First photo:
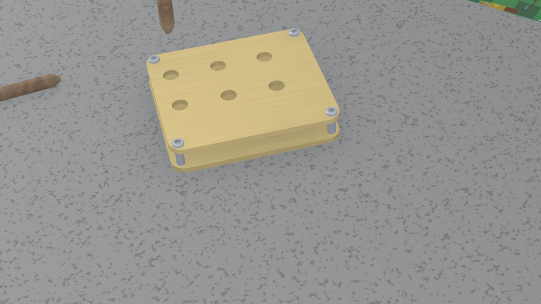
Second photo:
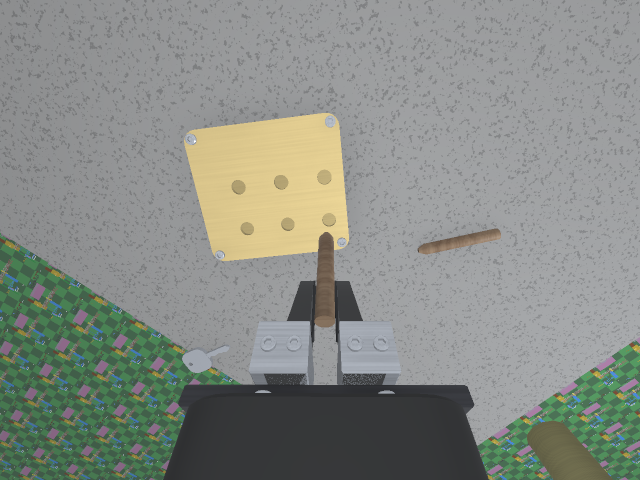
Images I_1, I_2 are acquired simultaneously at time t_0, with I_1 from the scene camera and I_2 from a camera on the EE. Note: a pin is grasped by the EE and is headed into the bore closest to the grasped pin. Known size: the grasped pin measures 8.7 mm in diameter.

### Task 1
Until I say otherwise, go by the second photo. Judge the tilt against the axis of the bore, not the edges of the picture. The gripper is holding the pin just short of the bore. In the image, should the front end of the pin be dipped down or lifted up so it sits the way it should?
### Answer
down
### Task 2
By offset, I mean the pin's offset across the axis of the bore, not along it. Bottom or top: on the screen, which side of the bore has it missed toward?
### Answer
bottom
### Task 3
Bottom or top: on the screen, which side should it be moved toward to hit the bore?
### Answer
top
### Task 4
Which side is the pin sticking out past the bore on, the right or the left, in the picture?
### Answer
left
